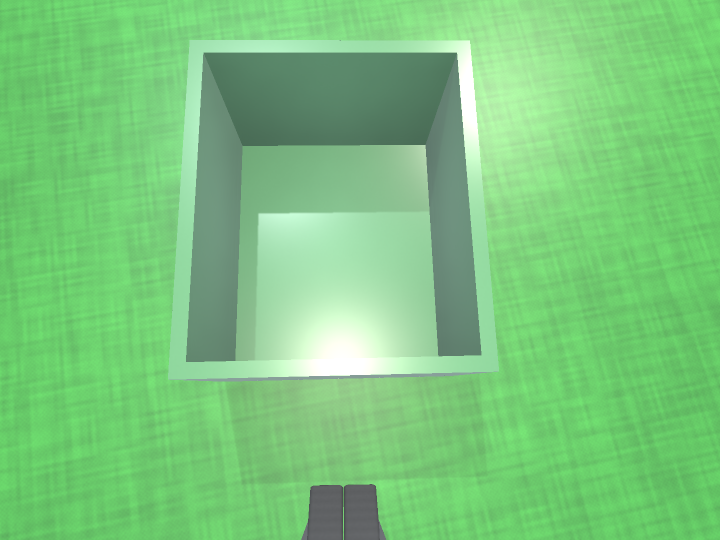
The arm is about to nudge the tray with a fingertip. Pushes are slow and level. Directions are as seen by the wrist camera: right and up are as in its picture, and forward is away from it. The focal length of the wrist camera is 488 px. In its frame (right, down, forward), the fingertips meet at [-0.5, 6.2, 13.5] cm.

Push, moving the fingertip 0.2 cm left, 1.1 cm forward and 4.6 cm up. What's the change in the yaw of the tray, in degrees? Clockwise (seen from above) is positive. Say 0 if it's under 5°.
0

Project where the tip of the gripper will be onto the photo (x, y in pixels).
[338, 323]

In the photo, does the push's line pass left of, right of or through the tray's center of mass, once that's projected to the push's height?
Through it
